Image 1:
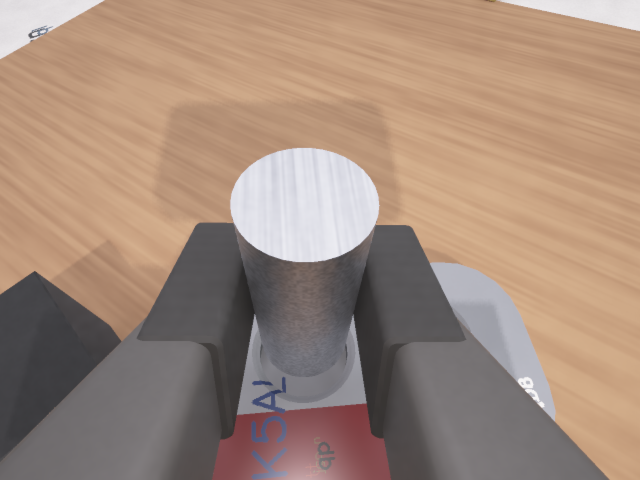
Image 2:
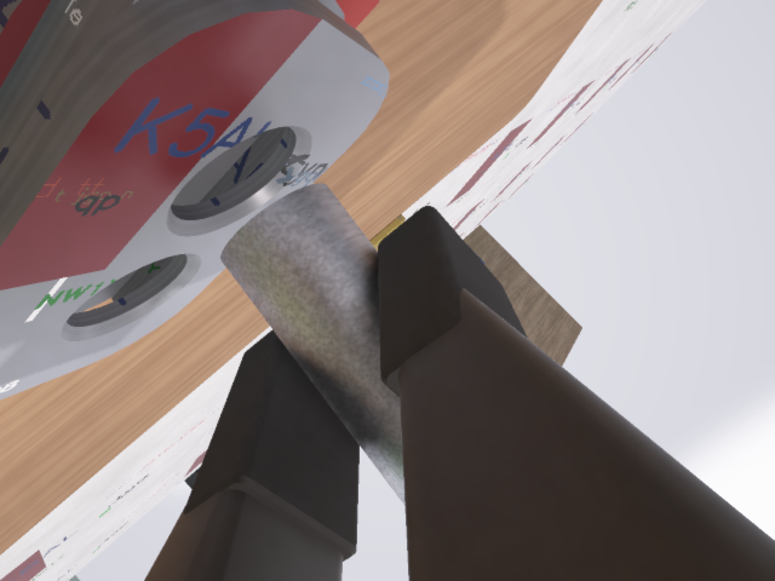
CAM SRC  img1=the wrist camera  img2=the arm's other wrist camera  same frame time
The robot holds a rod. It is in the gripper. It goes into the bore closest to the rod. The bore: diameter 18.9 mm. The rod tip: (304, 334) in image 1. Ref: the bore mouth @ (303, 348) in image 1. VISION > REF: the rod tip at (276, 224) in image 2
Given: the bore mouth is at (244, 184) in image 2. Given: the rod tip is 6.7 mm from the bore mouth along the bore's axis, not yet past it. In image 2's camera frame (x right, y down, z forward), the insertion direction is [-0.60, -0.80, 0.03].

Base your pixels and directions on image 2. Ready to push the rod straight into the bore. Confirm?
Yes. It's lined up and straight, so push it straight in.
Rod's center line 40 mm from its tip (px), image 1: (305, 206)
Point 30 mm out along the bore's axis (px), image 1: (304, 280)
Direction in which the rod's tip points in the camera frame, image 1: [-0.04, 0.57, 0.82]
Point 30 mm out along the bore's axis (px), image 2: (381, 367)
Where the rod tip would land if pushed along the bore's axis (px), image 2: (246, 185)
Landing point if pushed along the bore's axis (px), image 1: (303, 345)
